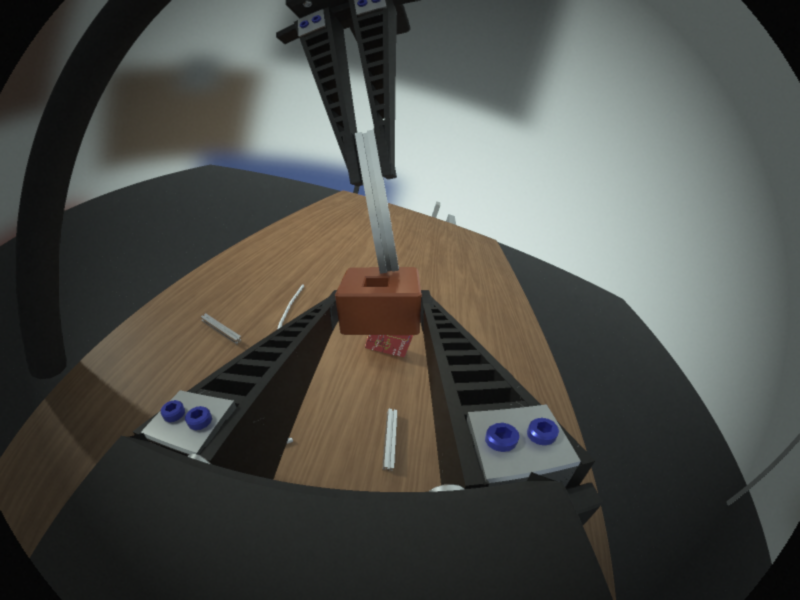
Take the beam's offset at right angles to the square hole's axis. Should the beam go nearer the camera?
Yes

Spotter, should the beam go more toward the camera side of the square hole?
Yes

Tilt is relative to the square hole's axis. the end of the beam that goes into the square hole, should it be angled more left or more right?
left

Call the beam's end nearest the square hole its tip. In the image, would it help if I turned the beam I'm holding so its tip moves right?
No

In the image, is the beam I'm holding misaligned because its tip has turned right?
Yes

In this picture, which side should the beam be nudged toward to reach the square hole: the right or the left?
It should be nudged toward the left.

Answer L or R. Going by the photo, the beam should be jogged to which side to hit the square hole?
L

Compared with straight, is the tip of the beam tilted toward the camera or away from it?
The tip is tilted 14° toward the camera.

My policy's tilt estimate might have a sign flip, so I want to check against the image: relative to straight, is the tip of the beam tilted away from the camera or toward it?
The tip is tilted toward the camera.

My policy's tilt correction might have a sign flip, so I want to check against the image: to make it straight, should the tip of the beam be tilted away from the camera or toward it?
The tip should be tilted away from the camera.
